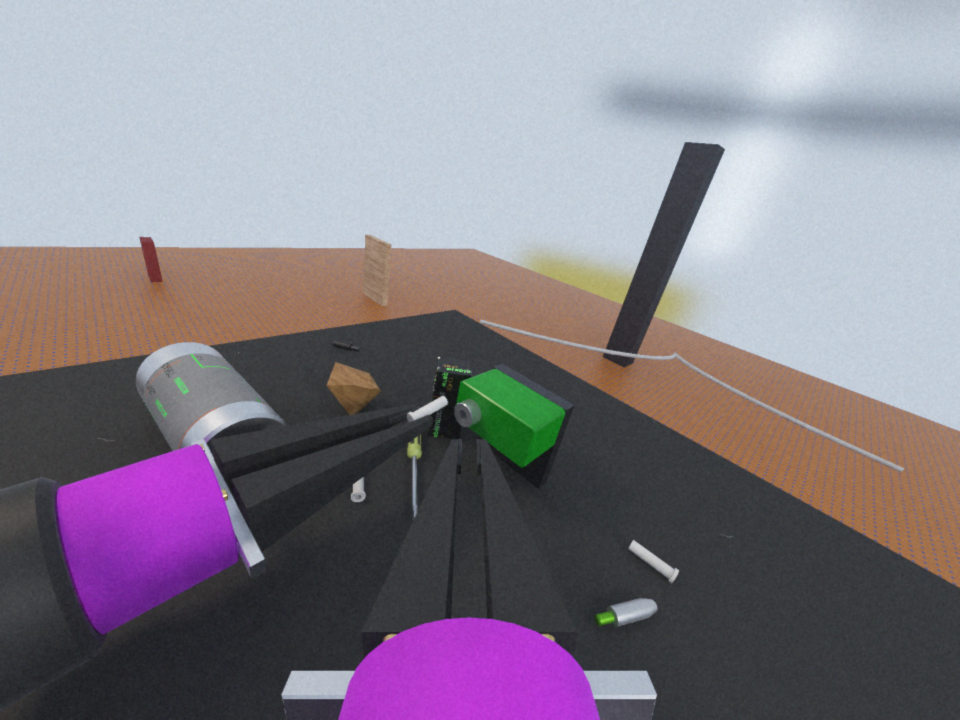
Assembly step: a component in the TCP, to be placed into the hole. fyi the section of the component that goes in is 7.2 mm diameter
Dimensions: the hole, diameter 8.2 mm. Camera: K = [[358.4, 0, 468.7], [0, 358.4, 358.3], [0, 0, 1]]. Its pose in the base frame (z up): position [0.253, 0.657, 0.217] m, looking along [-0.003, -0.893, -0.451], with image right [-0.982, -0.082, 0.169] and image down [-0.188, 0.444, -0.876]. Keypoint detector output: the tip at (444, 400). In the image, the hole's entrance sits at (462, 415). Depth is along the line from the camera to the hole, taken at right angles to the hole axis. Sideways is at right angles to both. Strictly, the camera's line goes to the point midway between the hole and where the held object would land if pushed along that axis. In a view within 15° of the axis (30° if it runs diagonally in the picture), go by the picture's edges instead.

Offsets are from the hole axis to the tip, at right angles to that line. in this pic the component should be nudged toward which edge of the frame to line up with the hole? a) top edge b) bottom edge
b
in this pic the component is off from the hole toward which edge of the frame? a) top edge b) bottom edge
a
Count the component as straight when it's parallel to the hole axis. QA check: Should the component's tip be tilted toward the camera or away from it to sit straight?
The tip should be tilted 8° away from the camera.
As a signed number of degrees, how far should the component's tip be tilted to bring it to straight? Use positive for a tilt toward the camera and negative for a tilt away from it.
-8°
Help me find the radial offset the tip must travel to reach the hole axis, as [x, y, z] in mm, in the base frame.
[-12.1, 10.0, -5.8]
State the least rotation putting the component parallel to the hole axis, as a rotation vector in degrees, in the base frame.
[8, -7, 1]
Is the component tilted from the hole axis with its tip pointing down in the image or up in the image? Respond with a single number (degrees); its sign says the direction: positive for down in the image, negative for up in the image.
-6
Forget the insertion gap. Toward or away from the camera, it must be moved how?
Toward the camera
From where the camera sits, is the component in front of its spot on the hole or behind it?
behind
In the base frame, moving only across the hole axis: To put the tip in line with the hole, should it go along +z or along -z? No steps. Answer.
-z
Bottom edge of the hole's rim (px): (465, 420)
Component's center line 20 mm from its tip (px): (422, 412)
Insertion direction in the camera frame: [0.69, -0.22, 0.69]
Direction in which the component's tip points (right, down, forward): [0.72, -0.36, 0.59]
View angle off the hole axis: 51°
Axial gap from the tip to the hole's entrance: 5 mm
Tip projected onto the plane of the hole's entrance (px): (449, 398)
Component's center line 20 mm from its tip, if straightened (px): (423, 409)
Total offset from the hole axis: 17 mm
